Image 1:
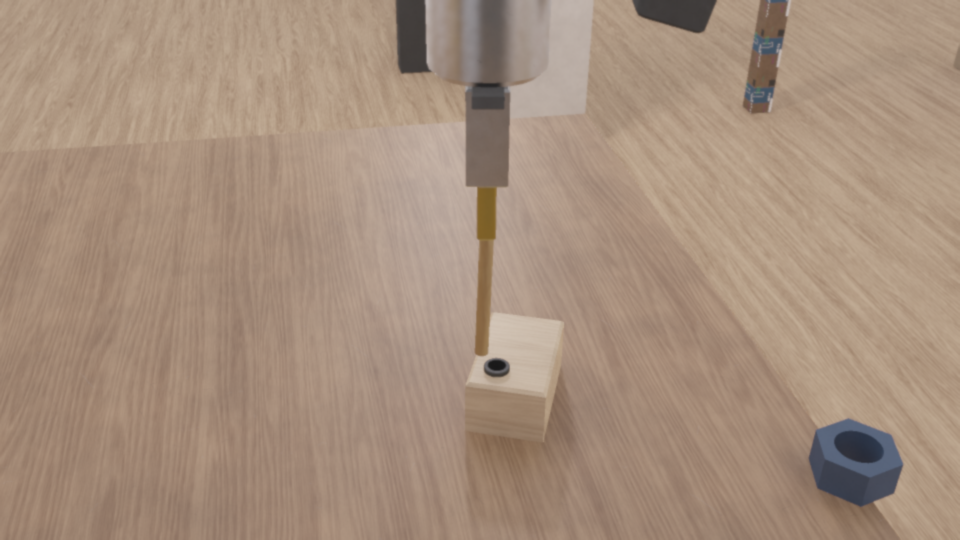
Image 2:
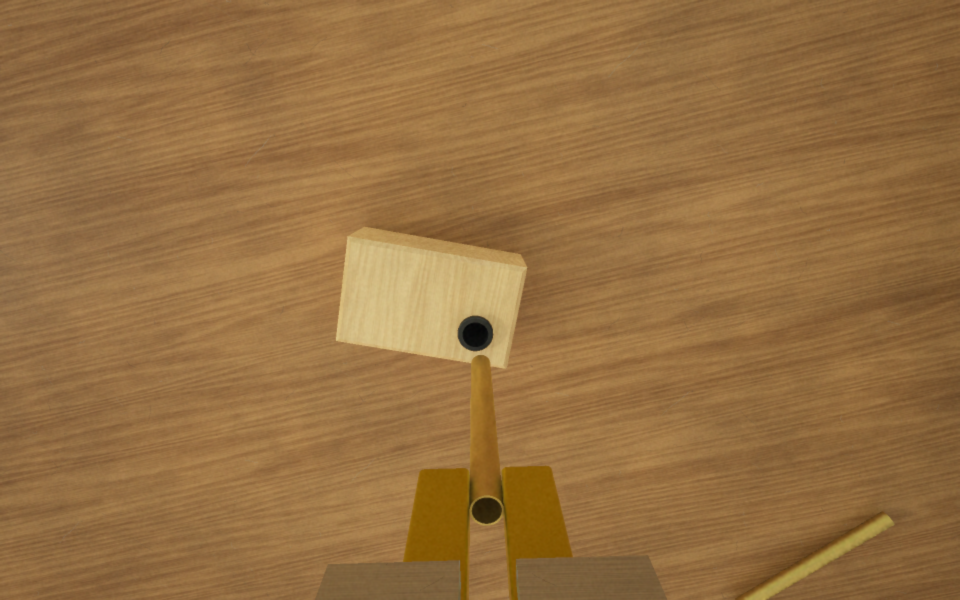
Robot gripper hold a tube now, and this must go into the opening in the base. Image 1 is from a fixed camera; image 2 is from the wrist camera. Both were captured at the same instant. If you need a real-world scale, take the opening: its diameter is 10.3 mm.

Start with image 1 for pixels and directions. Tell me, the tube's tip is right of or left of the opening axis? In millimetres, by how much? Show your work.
Tip at (481, 352), opening at (496, 365)
Gap along the axis ≈ 9.9 mm
Pushed straight in, it lands at (481, 367)
Its miss has a component of 15.5 px left
Scale that way ≈ 1.86 px/mm
Offset = 15.5 / 1.86 = 8.3 mm
Answer: left, 8.3 mm
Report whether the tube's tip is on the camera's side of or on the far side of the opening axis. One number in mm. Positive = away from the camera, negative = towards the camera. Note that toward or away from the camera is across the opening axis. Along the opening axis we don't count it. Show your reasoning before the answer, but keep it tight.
Image 1: tip at (481, 352), opening at (496, 365)
Image 2: tip at (480, 363), opening at (475, 334)
Let g be the gap along the axis, d the offset away from image 1's camera, and s the offset to the right in image 1
s ≈ -8.4 mm
In image 1 it looks 6.6 mm out along the axis: 0.79 g + 0.61 d + 0.01 s = 6.6
In image 2 it looks 2.1 mm across the axis (right is positive): -1.0 d - 0.01 s = 2.1
Solving: g = 10.0 mm, d = -2.0 mm
Answer: -2.0
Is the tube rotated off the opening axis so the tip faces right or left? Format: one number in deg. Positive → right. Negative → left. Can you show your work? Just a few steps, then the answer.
Tip at (481, 352)
50 mm back along its center line: (485, 272)
If it were straight, that would be at (482, 272)
The difference has a component of 2.1 px right
At about 1.99 px/mm, that's 2.1 / 1.99 = 1.1 mm
Its back end leans asin(1.1 / 50) = 1° that way, so its tip points left
Answer: -1
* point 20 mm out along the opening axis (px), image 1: (497, 334)
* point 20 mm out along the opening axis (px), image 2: (475, 352)
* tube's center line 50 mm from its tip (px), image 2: (483, 425)
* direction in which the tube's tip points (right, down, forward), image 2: [-0.01, -0.23, 0.97]
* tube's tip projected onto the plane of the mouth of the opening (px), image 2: (480, 354)
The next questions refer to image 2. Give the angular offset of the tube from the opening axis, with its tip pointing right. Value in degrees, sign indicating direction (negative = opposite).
0
